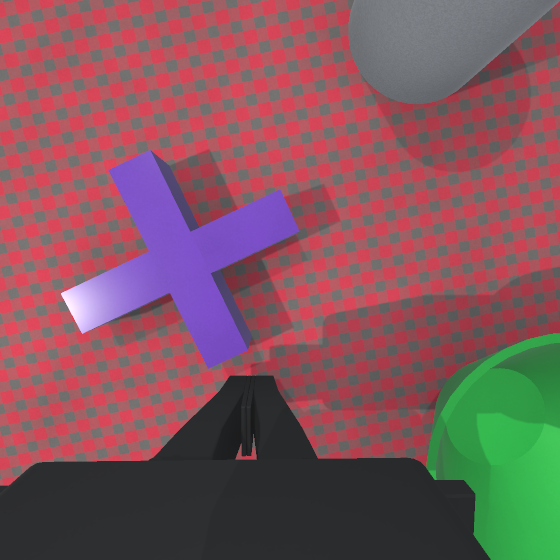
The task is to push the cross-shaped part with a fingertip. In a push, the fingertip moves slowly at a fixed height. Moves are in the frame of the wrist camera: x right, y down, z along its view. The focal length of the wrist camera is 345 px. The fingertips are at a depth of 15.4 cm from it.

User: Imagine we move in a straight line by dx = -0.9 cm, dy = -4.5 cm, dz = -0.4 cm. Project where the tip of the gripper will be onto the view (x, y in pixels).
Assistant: (229, 295)

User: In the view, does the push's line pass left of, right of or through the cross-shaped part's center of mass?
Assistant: Right of it

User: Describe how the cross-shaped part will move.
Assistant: It slides, and turns counterclockwise by about 5° (seen from above).

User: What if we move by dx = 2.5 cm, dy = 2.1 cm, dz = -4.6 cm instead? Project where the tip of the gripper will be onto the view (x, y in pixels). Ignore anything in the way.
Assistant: (318, 512)

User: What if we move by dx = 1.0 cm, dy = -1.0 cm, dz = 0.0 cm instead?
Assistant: (275, 372)

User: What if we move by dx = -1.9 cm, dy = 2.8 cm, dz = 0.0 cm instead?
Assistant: (209, 459)

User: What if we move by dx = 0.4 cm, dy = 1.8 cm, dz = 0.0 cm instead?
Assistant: (261, 435)
